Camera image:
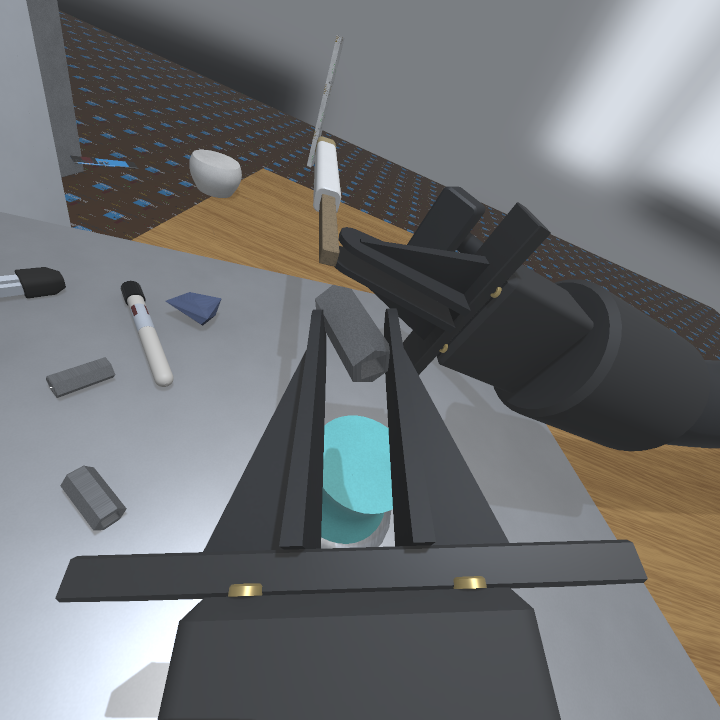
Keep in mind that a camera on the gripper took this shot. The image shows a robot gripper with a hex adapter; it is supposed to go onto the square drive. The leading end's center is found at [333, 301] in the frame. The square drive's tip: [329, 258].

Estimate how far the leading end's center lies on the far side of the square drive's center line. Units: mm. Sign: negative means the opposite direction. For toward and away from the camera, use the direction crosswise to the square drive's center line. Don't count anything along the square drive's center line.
-3.4
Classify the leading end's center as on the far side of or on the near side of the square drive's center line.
Near side
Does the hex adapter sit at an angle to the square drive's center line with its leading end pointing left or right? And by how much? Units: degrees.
Left, 20°
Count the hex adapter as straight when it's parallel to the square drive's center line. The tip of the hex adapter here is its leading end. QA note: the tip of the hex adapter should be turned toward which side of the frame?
Right
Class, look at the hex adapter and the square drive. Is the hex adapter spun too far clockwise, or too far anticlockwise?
anticlockwise
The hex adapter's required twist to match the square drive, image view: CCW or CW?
CW
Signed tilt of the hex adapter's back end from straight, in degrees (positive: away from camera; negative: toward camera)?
+6°
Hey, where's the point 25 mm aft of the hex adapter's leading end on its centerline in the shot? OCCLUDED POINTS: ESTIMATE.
[370, 363]
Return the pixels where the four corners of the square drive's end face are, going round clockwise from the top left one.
[323, 249], [338, 253], [334, 266], [320, 262]
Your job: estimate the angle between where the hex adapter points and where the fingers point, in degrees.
24°
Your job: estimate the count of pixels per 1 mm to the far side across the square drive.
2.5
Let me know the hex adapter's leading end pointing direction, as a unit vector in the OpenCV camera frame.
[-0.43, -0.70, 0.57]
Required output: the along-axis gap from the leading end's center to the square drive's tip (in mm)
31.7 mm
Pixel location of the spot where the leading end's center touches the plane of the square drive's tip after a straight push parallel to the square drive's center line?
[331, 249]
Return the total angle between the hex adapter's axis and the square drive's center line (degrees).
21°
